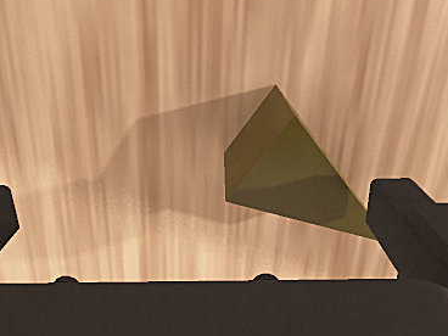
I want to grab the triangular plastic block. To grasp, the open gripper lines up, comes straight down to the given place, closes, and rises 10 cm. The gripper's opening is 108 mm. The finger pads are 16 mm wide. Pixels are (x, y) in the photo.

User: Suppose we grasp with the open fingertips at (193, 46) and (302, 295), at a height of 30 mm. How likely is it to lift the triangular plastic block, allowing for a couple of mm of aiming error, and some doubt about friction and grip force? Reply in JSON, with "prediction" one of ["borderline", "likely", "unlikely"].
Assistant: {"prediction": "borderline"}
